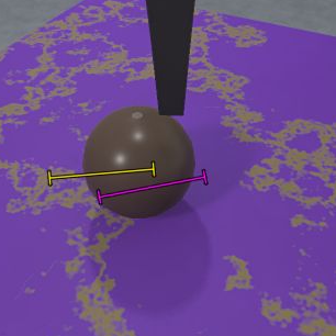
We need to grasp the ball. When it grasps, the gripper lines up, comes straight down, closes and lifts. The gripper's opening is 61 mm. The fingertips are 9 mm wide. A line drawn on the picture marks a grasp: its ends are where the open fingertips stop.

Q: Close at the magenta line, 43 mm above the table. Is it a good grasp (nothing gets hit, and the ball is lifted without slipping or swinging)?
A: No
